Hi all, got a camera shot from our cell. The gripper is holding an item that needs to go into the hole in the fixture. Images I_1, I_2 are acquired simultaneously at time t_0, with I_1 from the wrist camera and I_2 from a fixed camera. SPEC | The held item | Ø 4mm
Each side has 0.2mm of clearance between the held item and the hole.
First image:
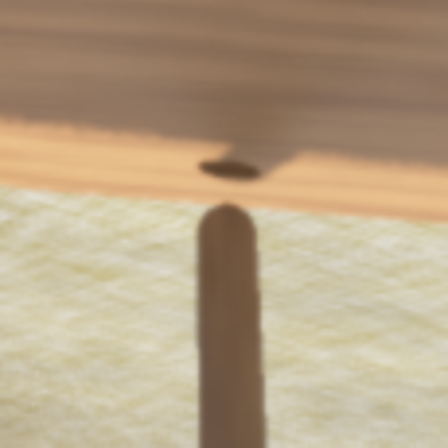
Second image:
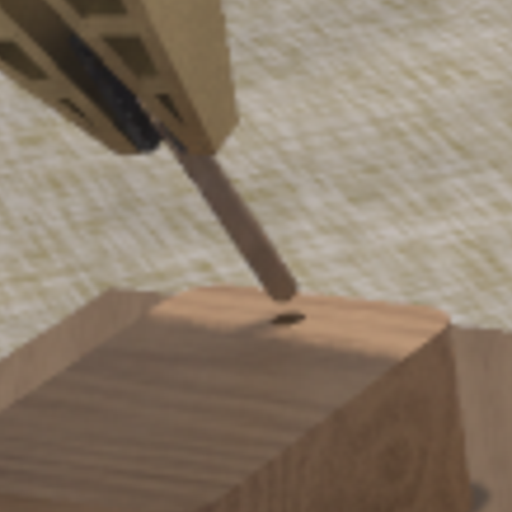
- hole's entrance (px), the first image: (228, 169)
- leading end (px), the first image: (226, 211)
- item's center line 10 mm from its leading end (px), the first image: (230, 343)
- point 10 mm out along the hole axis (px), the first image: (211, 327)
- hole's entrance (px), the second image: (287, 319)
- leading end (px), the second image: (289, 298)
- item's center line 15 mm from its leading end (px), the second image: (231, 211)
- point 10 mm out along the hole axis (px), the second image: (277, 244)
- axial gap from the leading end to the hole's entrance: 0.0024 m
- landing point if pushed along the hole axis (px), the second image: (291, 316)
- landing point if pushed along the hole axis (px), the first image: (230, 174)

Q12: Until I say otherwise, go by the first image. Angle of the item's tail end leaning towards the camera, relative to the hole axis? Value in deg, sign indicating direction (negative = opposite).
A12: 25

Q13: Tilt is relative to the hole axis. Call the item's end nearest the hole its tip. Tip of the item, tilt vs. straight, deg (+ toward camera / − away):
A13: -25°

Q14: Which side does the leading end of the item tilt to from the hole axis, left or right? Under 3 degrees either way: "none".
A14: left

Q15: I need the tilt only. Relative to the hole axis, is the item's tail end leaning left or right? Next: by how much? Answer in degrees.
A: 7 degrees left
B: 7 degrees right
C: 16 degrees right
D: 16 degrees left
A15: B

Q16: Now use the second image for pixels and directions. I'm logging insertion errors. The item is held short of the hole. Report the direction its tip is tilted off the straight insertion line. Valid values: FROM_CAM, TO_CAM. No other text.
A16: FROM_CAM

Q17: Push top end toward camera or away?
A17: away
